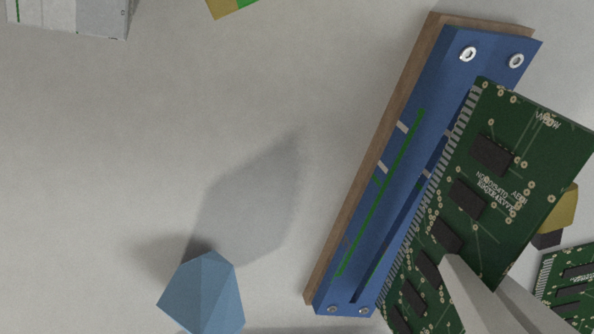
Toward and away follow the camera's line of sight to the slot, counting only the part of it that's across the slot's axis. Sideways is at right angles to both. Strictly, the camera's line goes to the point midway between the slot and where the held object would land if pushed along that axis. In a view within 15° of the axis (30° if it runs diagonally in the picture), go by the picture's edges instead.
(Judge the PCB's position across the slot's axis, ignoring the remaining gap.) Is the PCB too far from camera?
No
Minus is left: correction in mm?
-4.6 mm
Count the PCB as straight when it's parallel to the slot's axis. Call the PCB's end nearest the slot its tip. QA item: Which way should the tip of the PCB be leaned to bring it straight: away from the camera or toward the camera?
The tip should be leaned 3° away from the camera.
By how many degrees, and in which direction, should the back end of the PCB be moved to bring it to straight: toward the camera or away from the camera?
3°, toward the camera
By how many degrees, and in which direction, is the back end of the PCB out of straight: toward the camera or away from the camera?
3°, away from the camera
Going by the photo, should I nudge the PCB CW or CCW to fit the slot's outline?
Nudge it 8° CW.
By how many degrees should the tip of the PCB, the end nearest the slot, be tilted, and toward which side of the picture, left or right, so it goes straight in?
2° to the right
